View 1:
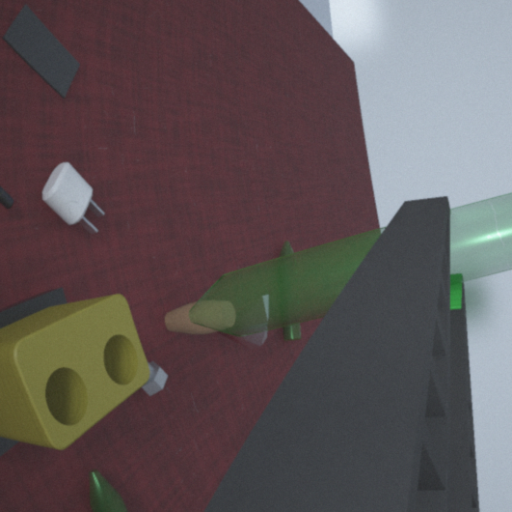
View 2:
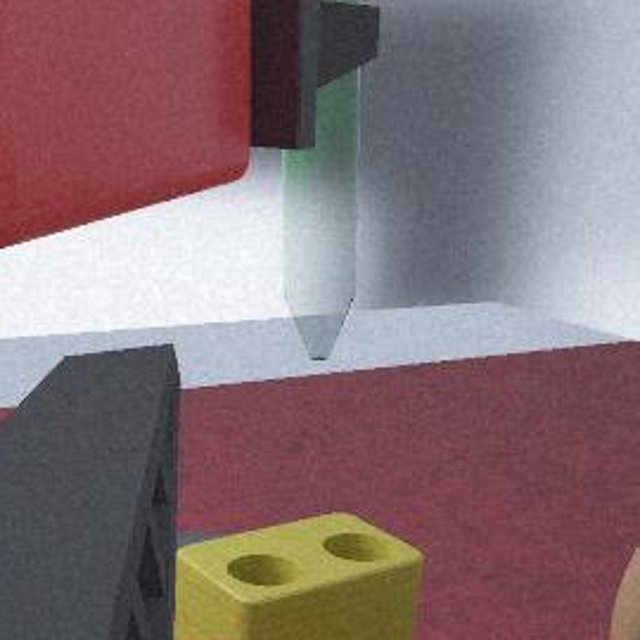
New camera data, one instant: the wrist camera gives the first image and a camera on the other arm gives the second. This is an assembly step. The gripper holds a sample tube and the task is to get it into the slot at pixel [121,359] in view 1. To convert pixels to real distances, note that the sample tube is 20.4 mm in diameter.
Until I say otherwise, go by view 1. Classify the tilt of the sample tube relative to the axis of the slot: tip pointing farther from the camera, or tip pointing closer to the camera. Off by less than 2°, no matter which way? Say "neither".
Farther
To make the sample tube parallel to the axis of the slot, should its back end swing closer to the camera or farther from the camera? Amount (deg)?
3° farther
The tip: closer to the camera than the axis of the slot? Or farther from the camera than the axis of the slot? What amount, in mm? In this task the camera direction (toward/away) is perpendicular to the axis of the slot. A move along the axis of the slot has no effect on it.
12.2 mm closer
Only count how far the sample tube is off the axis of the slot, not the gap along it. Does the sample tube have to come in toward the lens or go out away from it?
out
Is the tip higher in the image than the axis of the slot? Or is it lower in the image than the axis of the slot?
Higher
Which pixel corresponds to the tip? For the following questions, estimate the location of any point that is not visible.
(193, 316)
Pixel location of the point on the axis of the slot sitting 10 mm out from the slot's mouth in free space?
(136, 358)
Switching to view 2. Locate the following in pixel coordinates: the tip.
(319, 358)
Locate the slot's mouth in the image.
(357, 547)
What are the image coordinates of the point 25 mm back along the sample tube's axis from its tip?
(319, 269)
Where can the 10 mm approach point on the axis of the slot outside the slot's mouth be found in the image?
(360, 516)
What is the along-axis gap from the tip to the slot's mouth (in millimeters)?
54.4
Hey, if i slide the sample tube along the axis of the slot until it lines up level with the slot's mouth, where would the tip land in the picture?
(304, 532)
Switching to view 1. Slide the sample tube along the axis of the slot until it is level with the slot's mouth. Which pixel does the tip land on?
(96, 328)
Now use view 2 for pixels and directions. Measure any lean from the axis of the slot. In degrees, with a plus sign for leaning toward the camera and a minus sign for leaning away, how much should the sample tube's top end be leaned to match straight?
+4°
